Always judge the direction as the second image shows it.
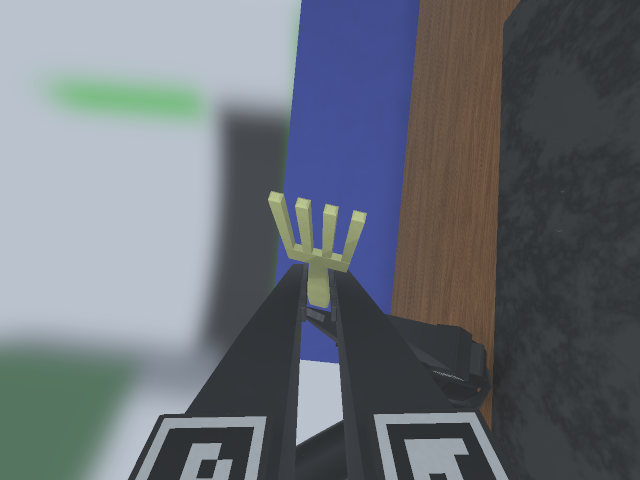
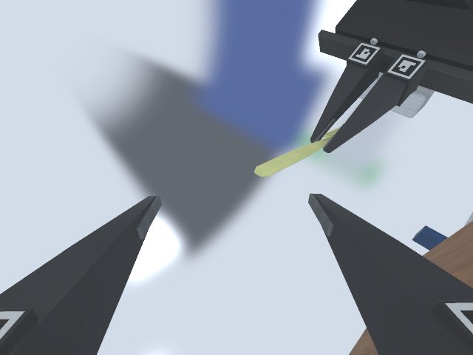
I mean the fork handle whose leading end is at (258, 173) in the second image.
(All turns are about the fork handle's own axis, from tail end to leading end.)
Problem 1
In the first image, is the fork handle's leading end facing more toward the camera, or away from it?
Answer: Away
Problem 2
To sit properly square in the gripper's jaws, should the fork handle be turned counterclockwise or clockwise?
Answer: Clockwise
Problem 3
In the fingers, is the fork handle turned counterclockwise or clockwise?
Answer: Counterclockwise
